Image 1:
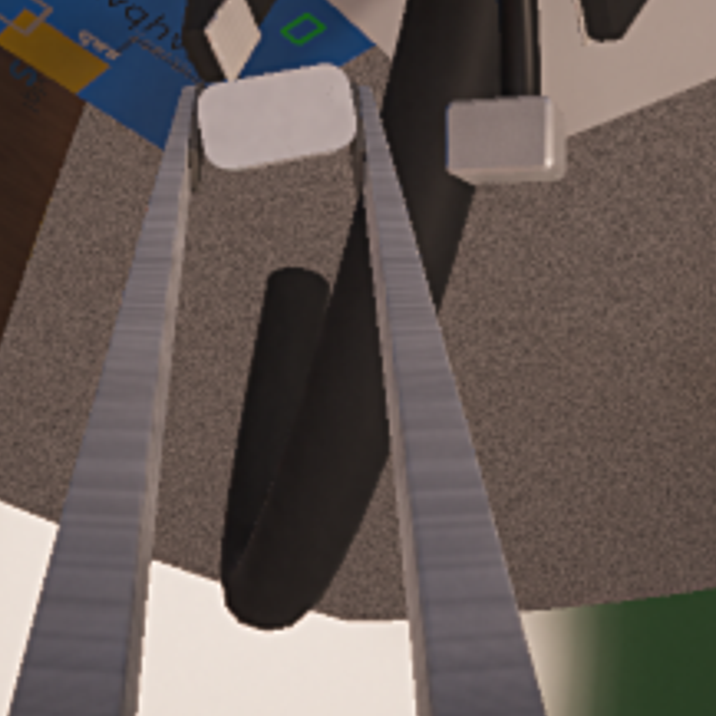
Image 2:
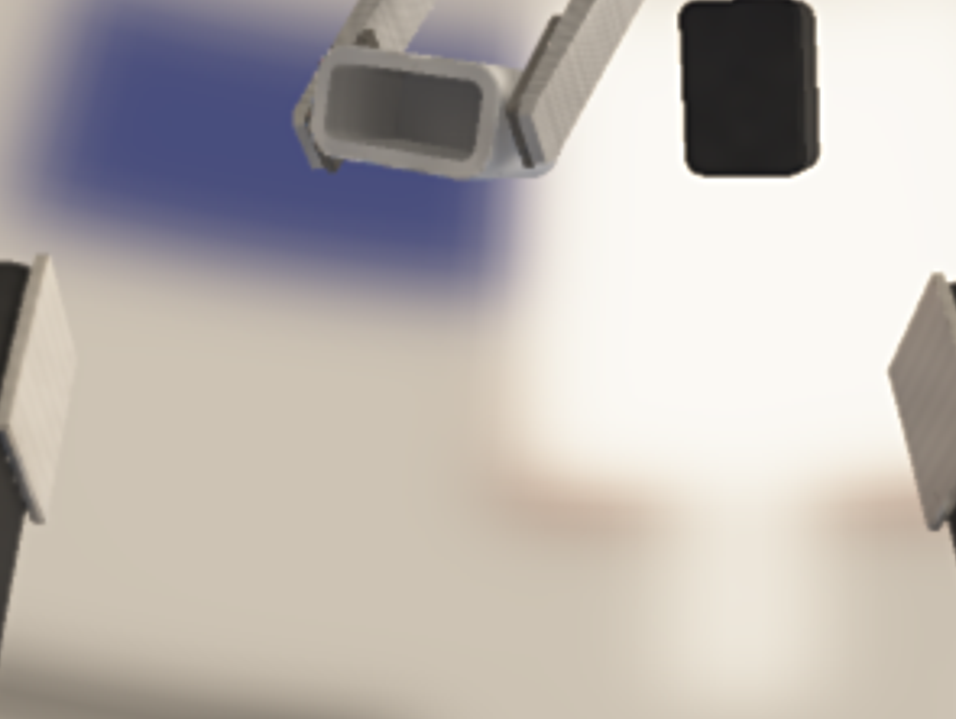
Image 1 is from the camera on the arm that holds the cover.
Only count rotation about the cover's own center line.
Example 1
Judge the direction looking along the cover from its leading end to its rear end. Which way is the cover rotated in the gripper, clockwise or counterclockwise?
Clockwise

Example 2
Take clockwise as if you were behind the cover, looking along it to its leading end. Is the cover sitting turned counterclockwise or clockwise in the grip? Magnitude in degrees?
Counterclockwise, 10°

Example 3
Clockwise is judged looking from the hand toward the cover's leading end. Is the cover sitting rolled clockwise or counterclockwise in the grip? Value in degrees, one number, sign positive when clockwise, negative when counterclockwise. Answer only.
-10

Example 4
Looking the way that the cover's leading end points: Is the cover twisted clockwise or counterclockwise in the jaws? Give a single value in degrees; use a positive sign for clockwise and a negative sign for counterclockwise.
-10
